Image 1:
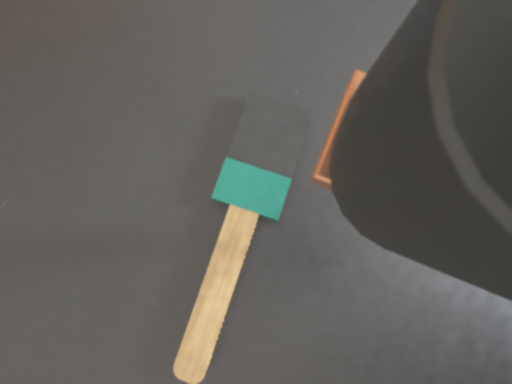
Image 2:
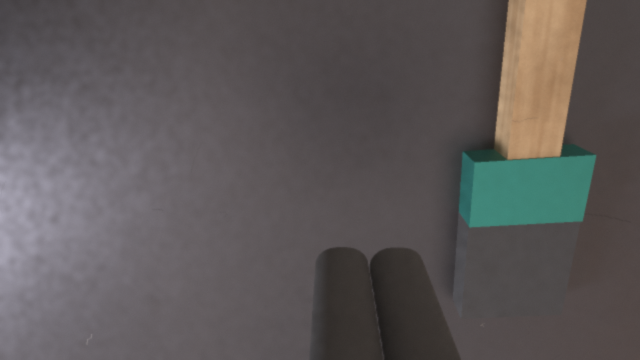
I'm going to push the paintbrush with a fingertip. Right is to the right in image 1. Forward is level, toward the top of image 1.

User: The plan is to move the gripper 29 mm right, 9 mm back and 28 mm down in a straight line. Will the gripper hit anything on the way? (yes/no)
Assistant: no
